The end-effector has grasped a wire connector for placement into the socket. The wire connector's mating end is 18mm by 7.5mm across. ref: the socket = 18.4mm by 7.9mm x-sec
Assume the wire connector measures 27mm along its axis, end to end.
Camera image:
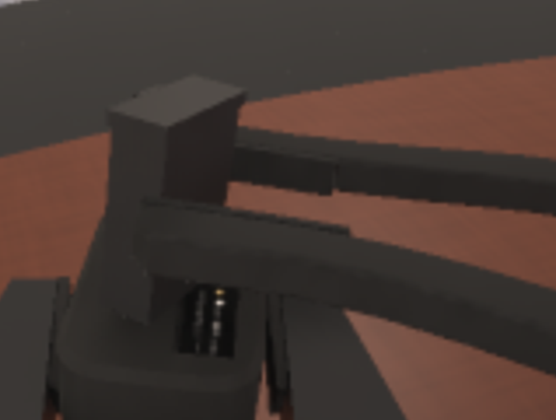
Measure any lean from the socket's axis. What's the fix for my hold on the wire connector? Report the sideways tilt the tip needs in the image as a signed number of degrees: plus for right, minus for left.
3°
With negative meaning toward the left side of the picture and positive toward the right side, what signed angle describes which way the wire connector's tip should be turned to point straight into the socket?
+3°
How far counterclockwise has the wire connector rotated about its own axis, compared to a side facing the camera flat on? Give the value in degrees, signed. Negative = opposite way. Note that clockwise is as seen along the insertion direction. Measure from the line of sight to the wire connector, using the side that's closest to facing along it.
-29
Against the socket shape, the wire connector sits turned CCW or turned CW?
CW
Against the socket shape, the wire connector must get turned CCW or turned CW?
CCW
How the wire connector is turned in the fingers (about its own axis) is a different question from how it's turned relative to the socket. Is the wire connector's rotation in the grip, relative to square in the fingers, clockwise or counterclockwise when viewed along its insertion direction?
Clockwise
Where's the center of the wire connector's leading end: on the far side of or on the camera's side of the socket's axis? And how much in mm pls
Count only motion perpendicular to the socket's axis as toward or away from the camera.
far side, 3.0 mm
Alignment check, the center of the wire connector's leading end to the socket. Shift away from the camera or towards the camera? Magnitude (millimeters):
towards, 3.0 mm
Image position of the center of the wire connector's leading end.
(160, 288)
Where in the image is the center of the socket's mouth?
(208, 310)
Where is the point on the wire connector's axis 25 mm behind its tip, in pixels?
(179, 114)
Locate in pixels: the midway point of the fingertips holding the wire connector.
(153, 182)
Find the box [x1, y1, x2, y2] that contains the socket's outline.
[170, 268, 240, 358]
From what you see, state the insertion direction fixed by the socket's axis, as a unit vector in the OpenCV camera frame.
[-0.04, 0.76, 0.64]
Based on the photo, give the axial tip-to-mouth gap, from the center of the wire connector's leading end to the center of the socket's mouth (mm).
1.0 mm
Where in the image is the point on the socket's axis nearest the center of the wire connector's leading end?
(208, 304)
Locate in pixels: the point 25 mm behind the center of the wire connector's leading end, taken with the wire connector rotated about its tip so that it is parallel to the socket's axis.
(167, 119)
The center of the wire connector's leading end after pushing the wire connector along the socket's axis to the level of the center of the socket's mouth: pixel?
(160, 294)
